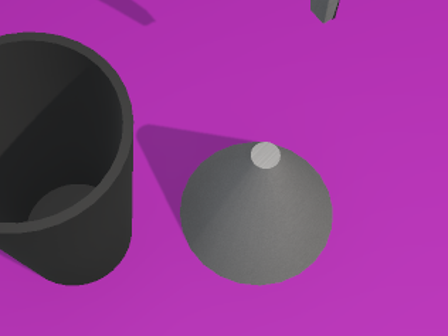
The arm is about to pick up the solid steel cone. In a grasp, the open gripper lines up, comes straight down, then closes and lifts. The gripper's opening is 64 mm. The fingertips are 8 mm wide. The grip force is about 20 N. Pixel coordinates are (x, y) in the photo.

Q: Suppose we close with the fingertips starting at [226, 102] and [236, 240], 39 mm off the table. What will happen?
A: It slips out of the fingers as they lift.
